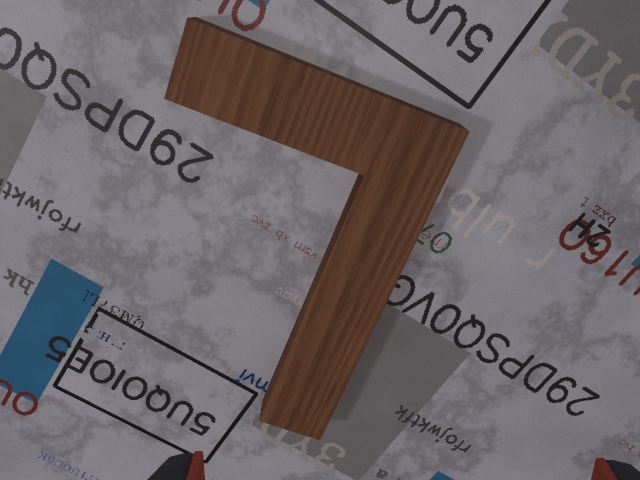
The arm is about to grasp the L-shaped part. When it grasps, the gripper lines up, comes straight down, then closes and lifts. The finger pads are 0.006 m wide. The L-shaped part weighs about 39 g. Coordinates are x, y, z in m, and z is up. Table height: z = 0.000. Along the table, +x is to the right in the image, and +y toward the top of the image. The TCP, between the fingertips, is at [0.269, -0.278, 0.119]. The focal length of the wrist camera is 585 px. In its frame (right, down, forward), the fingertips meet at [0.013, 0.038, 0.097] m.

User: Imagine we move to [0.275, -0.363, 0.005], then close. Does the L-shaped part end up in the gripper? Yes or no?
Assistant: No

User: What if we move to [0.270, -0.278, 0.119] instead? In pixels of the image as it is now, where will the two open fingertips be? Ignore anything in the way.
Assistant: [215, 465] and [602, 471]
